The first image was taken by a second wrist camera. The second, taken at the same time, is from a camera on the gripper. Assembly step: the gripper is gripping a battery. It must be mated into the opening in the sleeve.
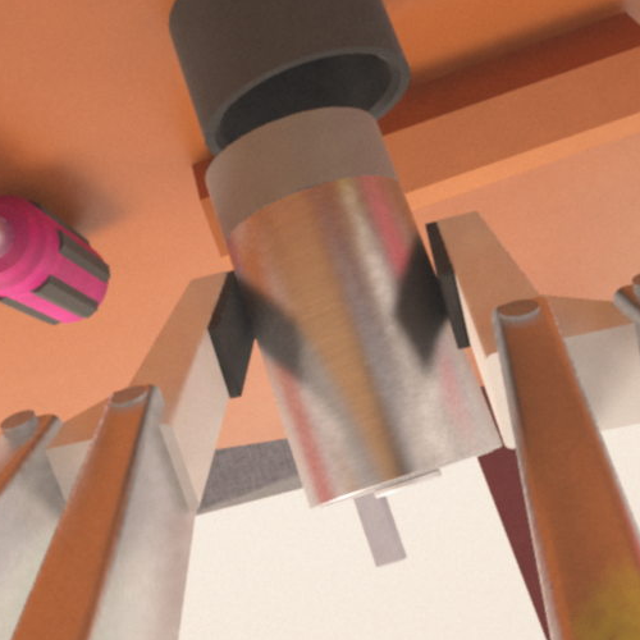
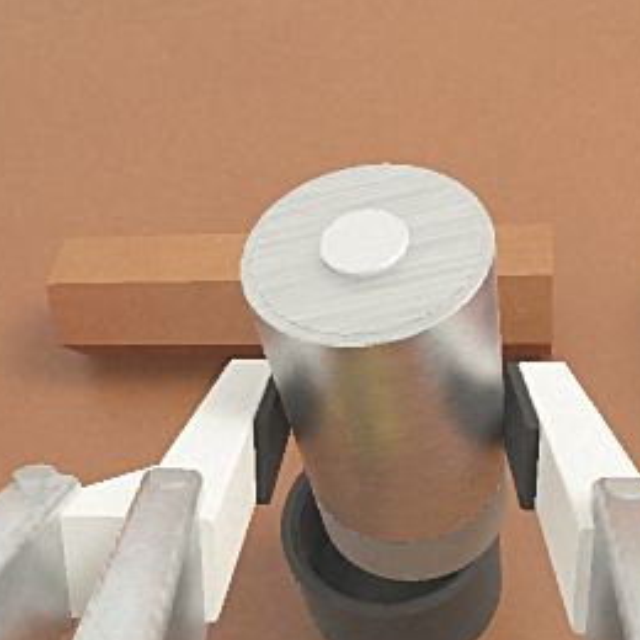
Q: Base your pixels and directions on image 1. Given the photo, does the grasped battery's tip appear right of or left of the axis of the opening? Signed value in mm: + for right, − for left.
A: -5.6

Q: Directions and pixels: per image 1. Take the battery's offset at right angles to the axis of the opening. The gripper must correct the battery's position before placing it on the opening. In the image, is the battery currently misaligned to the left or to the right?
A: To the left

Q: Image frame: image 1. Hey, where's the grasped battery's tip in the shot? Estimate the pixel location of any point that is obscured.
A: [291, 154]

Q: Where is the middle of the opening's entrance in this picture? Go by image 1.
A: [308, 111]

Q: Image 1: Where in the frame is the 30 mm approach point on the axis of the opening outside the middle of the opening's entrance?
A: [362, 258]

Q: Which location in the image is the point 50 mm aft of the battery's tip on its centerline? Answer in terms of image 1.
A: [383, 415]

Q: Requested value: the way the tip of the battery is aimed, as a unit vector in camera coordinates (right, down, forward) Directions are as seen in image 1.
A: [-0.30, -0.91, 0.28]

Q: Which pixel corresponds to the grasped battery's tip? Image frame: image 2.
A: [413, 496]

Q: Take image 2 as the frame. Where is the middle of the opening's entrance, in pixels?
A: [387, 516]

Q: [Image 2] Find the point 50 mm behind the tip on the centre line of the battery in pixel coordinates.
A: [375, 304]

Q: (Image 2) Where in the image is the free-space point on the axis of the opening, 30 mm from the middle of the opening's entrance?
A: [363, 420]

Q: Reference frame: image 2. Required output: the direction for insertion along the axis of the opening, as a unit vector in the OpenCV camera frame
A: [0.18, 0.61, 0.77]

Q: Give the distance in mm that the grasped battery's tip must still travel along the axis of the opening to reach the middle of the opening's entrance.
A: 6.9 mm

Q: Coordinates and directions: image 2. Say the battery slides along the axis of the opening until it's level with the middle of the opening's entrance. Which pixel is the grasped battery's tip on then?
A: [417, 516]

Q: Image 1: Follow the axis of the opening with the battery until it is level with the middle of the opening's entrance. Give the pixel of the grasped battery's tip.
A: [279, 121]
